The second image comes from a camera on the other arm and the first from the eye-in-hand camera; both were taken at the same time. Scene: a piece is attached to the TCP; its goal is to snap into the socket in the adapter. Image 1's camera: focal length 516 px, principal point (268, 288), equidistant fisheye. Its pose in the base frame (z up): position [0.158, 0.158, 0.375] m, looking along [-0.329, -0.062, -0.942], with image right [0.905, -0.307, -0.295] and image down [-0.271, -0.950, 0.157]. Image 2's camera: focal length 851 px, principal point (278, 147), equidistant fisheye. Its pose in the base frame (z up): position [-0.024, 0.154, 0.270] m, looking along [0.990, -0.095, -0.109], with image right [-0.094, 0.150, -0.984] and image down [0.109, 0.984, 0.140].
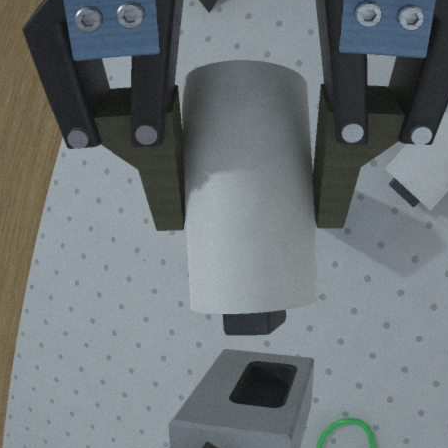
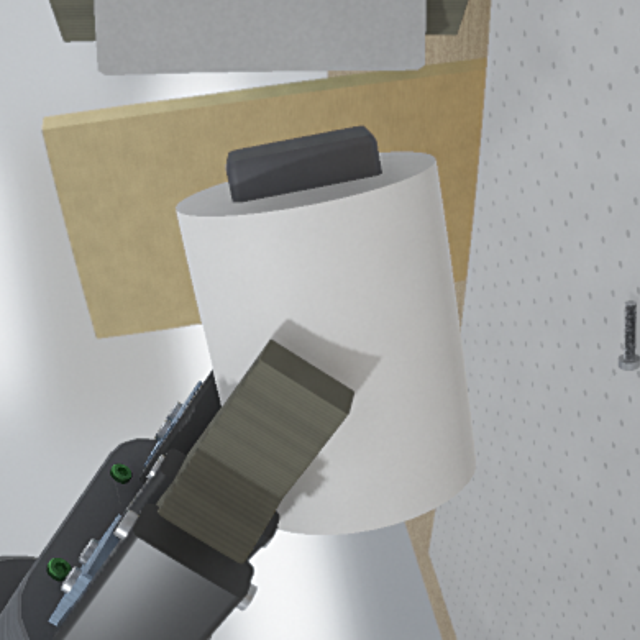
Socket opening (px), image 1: (265, 382)
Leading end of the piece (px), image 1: (257, 327)
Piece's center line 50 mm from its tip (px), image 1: (247, 133)
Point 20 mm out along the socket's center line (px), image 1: (267, 309)
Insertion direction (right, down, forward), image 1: [-0.03, 0.96, 0.27]
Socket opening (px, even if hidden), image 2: (276, 52)
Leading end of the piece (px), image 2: (298, 142)
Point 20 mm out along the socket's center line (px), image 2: (278, 173)
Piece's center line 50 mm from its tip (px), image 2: (350, 421)
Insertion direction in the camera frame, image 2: [-0.01, -0.96, -0.28]
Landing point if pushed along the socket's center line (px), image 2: (297, 55)
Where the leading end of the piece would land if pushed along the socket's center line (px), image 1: (255, 376)
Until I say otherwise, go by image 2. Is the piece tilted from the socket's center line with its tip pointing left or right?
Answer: Left
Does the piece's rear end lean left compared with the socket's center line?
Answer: No
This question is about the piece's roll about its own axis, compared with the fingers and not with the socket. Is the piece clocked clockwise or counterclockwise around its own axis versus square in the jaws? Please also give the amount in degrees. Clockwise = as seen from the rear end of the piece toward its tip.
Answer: Clockwise, 15°
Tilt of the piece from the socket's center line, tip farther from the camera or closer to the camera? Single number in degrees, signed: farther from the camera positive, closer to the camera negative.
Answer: 6
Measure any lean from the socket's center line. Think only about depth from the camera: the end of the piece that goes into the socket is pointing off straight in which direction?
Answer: Away from the camera
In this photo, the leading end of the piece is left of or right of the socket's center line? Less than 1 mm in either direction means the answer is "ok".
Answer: Right
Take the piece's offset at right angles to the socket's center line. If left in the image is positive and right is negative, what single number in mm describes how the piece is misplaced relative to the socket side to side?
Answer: -3 mm
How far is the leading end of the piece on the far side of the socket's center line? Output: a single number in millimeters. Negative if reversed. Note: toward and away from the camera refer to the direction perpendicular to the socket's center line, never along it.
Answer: -3
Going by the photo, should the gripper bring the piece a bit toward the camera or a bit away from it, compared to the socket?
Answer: A bit away from the camera, 3 mm.
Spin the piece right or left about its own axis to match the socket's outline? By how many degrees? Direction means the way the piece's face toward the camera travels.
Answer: Left, 2°
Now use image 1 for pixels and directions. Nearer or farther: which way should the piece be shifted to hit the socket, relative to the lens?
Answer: Nearer
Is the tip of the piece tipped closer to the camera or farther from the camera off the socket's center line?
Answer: Closer
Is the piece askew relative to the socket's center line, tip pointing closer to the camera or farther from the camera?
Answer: Closer
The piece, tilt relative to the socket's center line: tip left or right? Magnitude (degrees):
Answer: Right, 4°
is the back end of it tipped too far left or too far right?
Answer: left
